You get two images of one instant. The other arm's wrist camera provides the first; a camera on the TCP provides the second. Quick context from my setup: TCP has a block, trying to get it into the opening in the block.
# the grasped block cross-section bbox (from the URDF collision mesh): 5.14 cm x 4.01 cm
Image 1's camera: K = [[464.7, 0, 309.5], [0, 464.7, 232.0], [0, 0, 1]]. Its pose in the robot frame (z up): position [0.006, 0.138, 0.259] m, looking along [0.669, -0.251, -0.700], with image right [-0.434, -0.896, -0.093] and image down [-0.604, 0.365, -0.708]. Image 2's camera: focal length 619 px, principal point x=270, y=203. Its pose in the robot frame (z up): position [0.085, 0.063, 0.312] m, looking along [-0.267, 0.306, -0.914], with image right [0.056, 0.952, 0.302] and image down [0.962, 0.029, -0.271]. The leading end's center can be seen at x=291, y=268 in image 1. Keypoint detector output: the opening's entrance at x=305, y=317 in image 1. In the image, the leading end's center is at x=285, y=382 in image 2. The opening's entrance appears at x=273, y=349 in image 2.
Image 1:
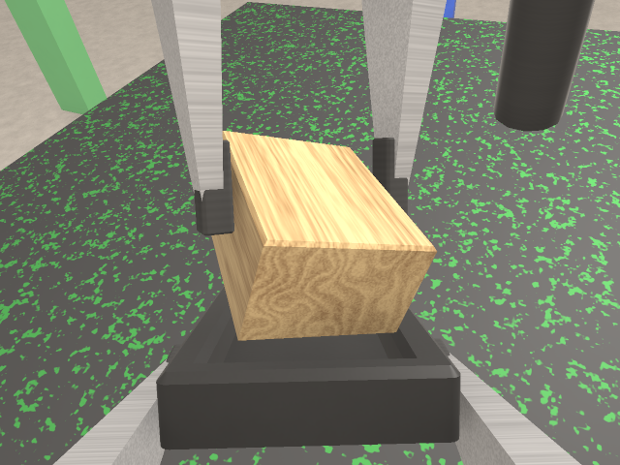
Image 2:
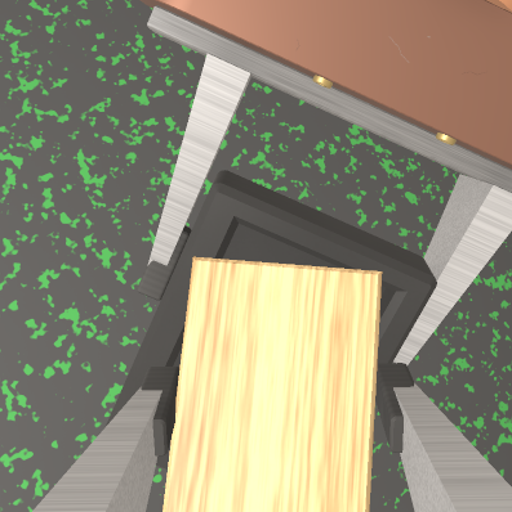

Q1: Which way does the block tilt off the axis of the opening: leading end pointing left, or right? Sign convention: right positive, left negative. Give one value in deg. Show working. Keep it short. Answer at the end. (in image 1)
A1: Leading end at x=291, y=268
20 mm back along its center line: x=310, y=206
If it were straight, that would be at x=289, y=195
The difference has a component of 20.8 px right
At about 3.85 px/mm, that's 20.8 / 3.85 = 5.4 mm
Its rear end leans asin(5.4 / 20) = 16° that way, so its leading end points left
Final answer: -16

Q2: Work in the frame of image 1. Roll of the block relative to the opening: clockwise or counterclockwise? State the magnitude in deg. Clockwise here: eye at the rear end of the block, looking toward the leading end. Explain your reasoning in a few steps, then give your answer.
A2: Across its leading end, its midline runs from x=221, y=267 to x=352, y=269
Matched to the opening, that would run from x=222, y=251 to x=358, y=284
So it's rolled about 21° counterclockwise
Final answer: counterclockwise, 21°

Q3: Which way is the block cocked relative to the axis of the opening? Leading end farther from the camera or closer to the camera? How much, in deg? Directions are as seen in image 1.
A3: farther, 25°

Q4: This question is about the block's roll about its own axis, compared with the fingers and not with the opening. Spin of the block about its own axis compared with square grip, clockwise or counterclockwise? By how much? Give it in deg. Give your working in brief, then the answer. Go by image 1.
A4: Across its leading end, its midline runs from x=221, y=267 to x=352, y=269
Square in the fingers, that would run from x=223, y=272 to x=349, y=264
So it's rolled about 6° clockwise
Final answer: clockwise, 6°

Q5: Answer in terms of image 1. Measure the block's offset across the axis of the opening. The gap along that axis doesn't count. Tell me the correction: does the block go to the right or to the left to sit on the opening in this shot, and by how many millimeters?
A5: To the right, 3.5 millimeters

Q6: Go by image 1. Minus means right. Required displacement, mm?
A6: -3.5 mm
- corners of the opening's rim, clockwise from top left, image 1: x=239, y=293, x=370, y=290, x=406, y=354, x=203, y=359
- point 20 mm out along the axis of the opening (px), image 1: x=303, y=246
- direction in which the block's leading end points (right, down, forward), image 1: [-0.26, 0.82, 0.51]
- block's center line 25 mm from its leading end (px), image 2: x=275, y=389
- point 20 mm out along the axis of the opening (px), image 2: x=271, y=393
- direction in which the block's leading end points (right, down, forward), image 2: [0.11, 0.22, 0.97]
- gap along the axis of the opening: 14.2 mm
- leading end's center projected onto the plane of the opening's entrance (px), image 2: x=286, y=353
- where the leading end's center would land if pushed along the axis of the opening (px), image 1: x=292, y=318

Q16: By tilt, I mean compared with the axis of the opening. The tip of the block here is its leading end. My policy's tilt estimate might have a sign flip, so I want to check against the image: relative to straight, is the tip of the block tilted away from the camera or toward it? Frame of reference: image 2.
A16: The tip is tilted away from the camera.

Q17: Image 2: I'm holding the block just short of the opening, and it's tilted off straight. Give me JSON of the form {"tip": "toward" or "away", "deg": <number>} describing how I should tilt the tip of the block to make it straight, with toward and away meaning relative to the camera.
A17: {"tip": "toward", "deg": 29}

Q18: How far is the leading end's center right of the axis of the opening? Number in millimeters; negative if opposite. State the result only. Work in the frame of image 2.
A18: 3.4
